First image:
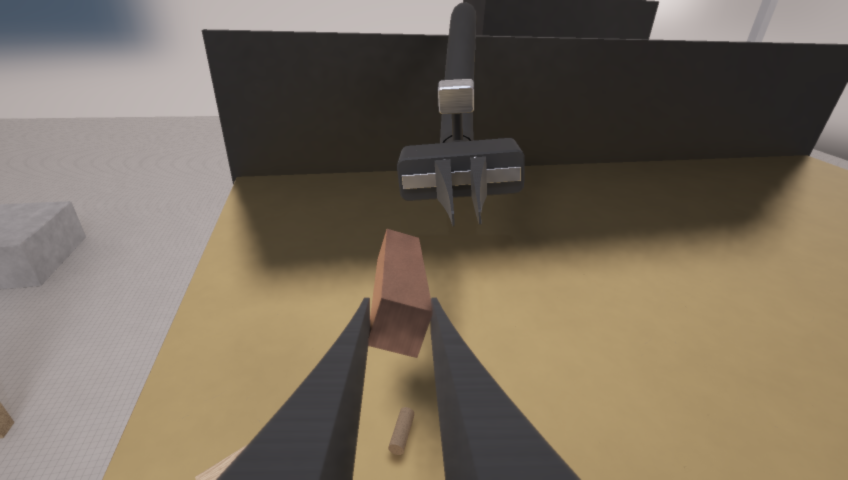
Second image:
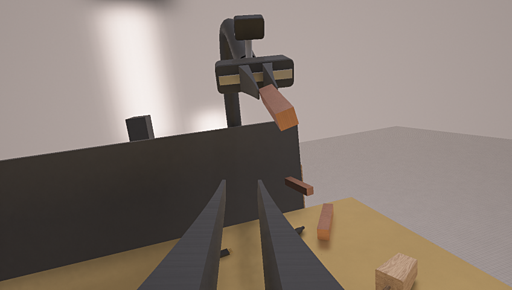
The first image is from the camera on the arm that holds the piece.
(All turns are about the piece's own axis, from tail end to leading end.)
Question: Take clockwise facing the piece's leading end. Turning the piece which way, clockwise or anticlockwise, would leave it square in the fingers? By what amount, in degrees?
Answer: clockwise, 16°
